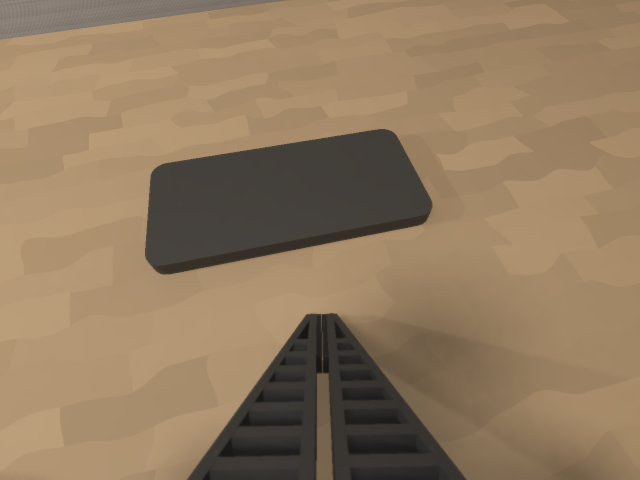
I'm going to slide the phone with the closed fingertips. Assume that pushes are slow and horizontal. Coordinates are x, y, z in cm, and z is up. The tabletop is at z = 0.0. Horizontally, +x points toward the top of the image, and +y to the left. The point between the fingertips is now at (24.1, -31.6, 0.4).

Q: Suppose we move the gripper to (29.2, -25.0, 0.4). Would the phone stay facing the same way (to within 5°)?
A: No.

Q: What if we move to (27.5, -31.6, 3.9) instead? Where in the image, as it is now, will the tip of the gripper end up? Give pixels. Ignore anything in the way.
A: (320, 200)
